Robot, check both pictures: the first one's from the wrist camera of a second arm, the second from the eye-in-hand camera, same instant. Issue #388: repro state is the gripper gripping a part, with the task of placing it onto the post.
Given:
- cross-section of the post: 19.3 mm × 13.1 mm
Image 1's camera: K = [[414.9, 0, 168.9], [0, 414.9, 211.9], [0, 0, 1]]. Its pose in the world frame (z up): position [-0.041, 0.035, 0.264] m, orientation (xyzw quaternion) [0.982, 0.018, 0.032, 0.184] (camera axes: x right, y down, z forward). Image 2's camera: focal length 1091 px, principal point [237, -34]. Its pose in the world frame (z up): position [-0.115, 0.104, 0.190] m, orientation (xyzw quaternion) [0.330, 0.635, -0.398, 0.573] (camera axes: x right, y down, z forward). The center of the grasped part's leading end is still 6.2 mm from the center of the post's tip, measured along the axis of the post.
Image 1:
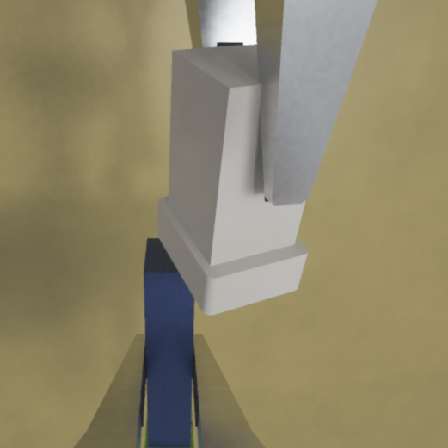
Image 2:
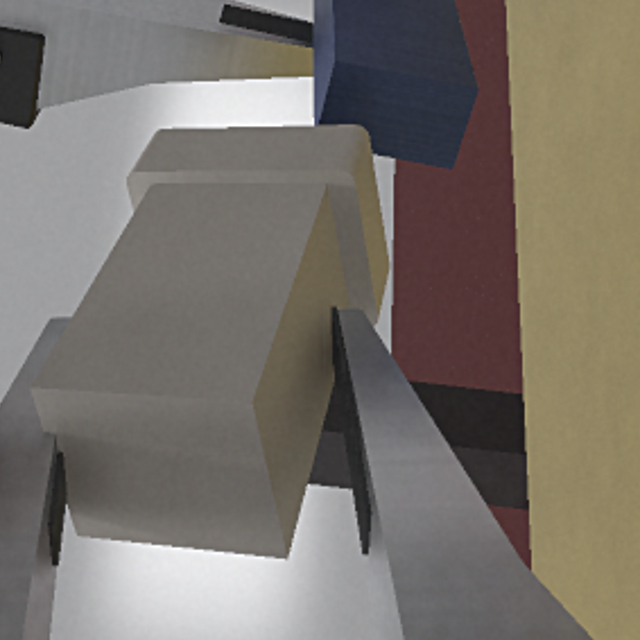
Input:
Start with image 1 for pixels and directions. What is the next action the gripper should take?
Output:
Tilt the part's back end 2° left and 12° away from the camera, pivoting on its leading end. Twist it 22° clockwise, as seen from its back end. Move the part 13.5 mm left and 13.2 mm away from the camera. Then slide it straight on.
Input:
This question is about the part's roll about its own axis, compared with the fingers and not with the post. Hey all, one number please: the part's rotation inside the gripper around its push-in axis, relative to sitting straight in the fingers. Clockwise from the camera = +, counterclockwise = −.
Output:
-11°
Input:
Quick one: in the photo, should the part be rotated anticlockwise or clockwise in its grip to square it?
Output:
It should be rotated clockwise in its grip.
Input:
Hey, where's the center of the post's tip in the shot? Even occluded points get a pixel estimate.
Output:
[169, 253]
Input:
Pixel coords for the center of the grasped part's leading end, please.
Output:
[222, 259]
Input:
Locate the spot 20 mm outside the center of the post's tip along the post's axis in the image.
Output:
[169, 184]
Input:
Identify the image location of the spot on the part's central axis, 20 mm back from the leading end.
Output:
[232, 187]
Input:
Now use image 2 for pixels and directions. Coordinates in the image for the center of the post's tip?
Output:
[394, 116]
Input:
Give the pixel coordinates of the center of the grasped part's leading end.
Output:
[271, 200]
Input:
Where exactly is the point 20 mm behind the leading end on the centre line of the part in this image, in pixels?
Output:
[230, 299]
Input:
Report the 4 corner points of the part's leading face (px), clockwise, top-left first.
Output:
[151, 127], [367, 123], [392, 274], [186, 269]
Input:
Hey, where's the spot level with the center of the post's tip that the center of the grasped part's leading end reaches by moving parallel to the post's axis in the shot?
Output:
[272, 172]
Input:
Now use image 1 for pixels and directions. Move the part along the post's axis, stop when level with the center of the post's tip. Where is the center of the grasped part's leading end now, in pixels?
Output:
[221, 282]
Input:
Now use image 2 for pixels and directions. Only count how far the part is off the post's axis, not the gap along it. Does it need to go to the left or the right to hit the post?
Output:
right
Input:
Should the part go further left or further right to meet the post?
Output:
right
